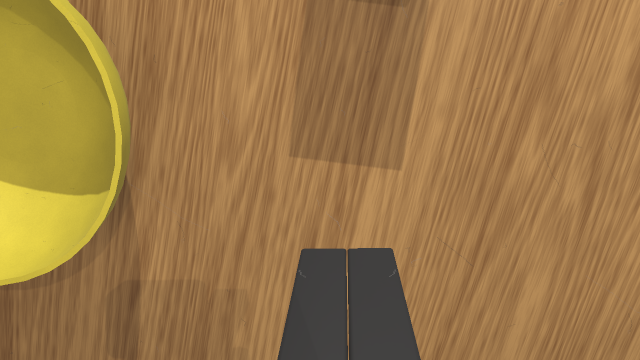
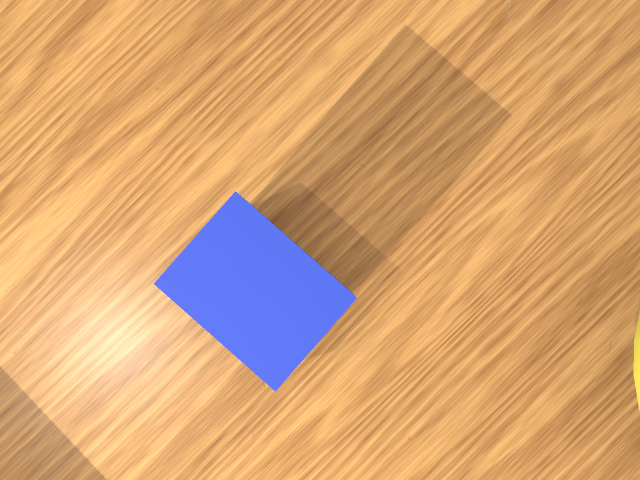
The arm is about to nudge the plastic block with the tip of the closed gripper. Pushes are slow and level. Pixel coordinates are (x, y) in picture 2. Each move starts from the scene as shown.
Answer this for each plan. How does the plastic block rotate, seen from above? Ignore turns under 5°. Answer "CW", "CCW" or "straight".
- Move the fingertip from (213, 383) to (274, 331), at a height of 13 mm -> CCW
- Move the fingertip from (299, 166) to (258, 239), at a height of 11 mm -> CCW
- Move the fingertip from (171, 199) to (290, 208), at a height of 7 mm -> CW
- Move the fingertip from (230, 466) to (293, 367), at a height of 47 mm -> CCW
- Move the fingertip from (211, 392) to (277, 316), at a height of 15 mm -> CCW
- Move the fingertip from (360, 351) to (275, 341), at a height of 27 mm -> CW
